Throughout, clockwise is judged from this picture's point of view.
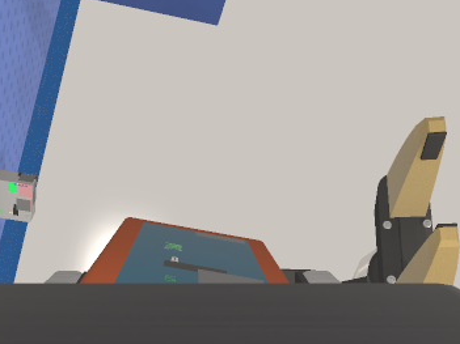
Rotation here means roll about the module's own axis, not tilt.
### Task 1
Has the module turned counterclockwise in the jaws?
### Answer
no
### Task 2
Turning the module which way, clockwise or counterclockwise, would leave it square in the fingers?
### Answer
counterclockwise
